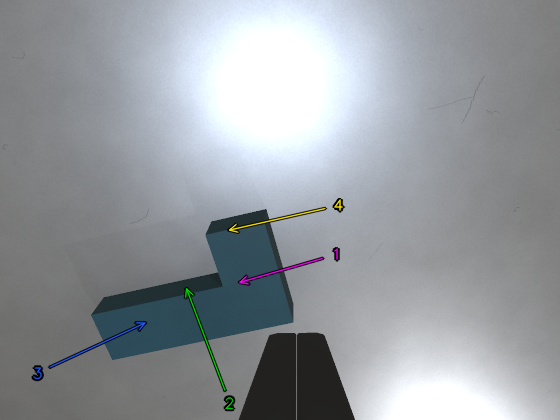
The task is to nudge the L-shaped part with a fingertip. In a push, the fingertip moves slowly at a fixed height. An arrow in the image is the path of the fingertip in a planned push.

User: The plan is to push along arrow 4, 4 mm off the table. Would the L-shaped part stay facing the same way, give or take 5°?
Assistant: No.
